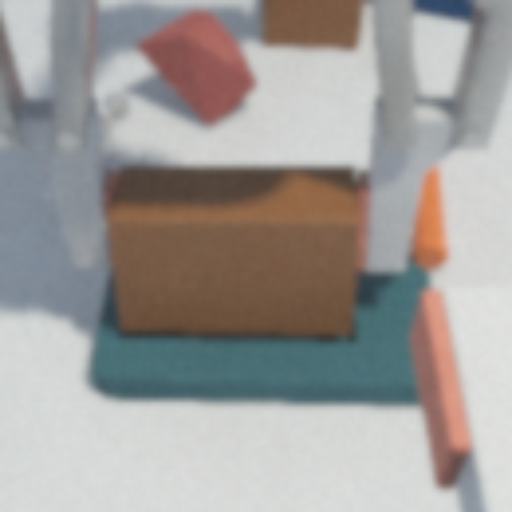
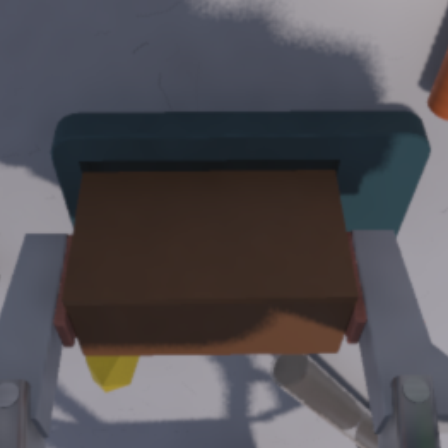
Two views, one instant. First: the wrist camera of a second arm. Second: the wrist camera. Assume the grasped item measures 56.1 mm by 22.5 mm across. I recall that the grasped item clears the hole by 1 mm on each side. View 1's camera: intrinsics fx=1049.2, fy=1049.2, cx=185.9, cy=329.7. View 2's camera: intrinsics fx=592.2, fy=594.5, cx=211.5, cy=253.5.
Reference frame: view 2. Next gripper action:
It's lined up and straight, so guide it straight in.
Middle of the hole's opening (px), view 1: (238, 306)
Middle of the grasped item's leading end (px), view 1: (237, 304)
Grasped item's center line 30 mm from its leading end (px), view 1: (235, 207)
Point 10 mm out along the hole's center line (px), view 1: (237, 276)
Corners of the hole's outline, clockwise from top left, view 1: (130, 274), (353, 276), (356, 342), (118, 338)
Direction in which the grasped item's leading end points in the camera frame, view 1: [0.05, 0.74, 0.67]
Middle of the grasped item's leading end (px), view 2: (209, 202)
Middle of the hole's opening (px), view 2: (210, 197)
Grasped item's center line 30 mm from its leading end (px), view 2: (210, 311)
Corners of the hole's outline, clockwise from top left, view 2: (78, 161), (340, 159), (324, 228), (96, 229)
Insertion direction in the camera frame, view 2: [-0.01, -0.81, 0.59]
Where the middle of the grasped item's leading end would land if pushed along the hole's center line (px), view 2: (209, 198)
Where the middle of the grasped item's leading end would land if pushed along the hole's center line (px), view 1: (237, 308)
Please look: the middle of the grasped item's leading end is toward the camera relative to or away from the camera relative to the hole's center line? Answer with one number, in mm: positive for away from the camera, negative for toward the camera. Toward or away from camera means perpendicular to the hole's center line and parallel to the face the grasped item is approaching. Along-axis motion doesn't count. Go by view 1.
-1
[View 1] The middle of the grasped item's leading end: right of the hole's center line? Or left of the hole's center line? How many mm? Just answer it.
0 mm
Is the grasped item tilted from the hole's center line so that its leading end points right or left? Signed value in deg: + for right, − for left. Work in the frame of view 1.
0
